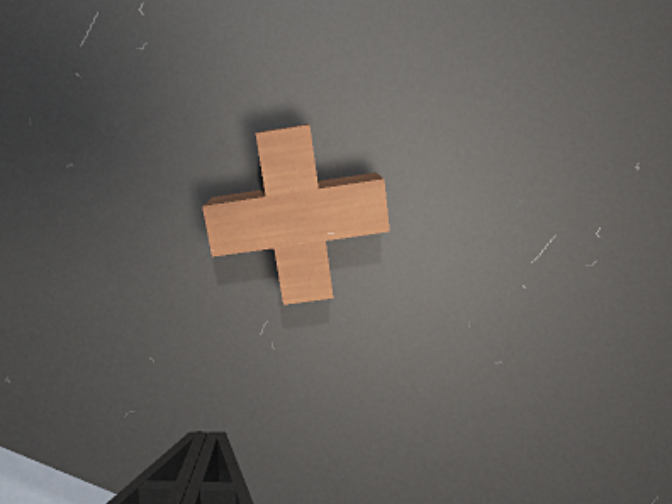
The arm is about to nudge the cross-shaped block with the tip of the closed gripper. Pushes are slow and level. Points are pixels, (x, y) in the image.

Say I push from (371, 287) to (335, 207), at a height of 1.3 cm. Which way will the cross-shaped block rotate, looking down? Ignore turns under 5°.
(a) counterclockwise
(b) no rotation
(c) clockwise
a
